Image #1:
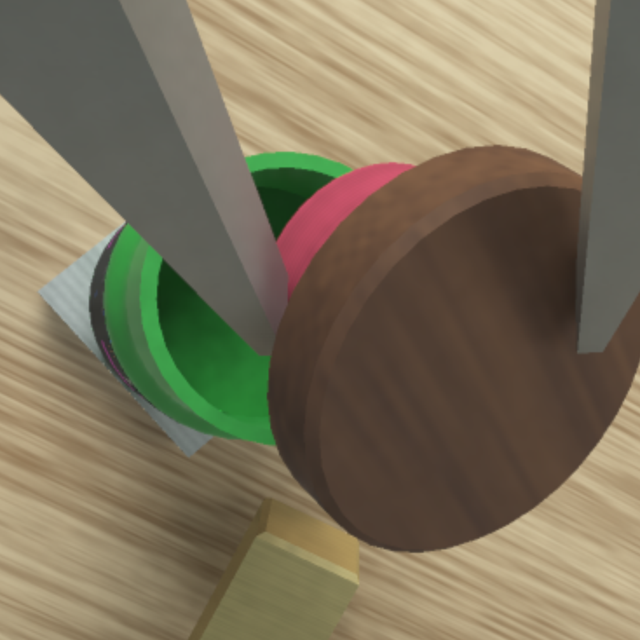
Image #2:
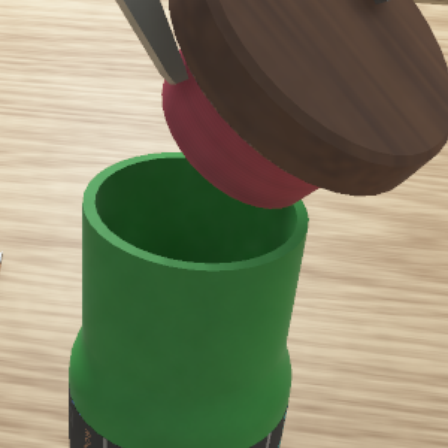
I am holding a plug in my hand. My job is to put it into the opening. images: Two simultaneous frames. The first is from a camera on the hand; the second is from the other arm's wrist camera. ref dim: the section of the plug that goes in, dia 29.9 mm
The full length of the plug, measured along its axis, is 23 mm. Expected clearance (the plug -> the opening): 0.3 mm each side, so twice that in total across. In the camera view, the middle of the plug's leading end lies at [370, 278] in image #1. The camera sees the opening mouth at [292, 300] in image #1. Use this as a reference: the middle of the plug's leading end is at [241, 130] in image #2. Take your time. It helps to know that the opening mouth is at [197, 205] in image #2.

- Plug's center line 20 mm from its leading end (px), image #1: [477, 362]
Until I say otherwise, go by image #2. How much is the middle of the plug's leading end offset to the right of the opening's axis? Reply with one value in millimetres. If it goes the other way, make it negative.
+5.3
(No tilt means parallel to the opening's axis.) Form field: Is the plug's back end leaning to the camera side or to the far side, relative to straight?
The back end leans 19.1° to the camera side.
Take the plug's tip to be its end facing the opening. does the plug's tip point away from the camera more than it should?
yes
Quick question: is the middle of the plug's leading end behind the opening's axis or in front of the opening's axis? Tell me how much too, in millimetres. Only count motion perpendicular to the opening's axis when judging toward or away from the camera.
Behind, 4.4 mm
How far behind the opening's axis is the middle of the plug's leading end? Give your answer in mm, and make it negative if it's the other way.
+4.4
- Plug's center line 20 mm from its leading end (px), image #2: [324, 41]
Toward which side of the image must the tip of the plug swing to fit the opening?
Right
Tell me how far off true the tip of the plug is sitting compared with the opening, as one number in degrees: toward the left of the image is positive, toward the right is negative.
27.4°
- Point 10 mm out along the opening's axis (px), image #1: [309, 299]
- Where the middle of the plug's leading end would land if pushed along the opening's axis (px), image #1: [347, 281]
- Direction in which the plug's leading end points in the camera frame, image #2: [-0.57, 0.40, 0.72]
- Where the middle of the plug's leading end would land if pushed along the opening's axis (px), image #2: [233, 195]
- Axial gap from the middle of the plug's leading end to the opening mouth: 11.0 mm
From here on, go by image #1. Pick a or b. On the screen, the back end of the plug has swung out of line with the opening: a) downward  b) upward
a
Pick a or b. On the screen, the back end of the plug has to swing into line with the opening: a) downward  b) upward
b
